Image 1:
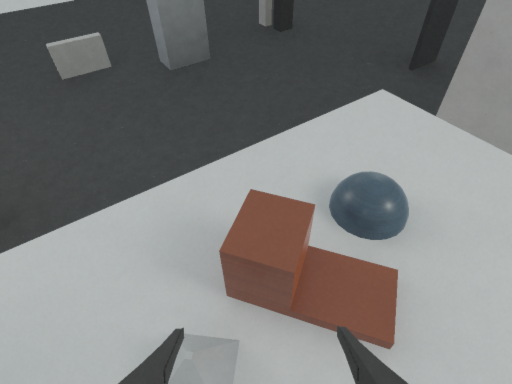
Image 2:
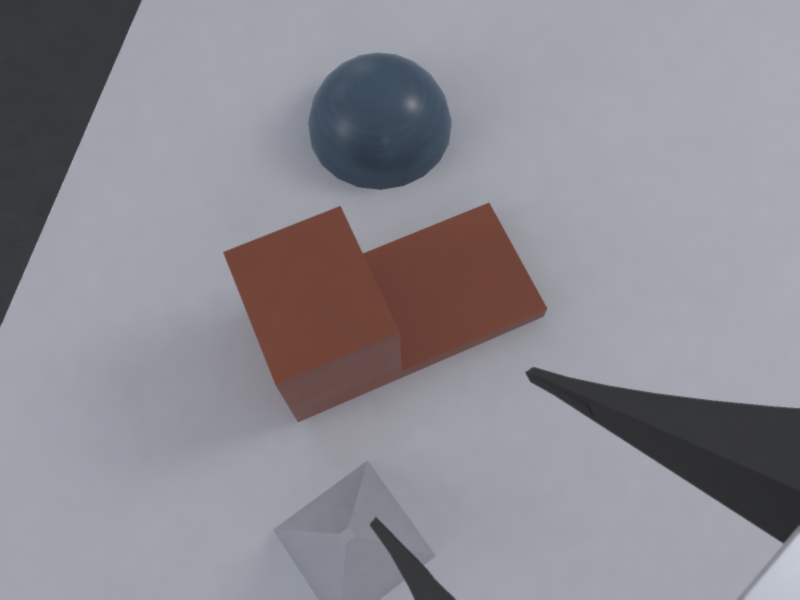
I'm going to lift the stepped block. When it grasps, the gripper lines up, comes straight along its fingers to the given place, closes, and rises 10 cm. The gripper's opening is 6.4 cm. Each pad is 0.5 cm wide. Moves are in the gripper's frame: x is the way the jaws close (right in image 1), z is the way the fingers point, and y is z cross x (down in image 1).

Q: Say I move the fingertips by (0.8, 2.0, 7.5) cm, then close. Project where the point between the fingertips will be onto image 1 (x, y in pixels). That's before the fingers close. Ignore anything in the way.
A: (272, 300)

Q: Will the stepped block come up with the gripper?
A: No
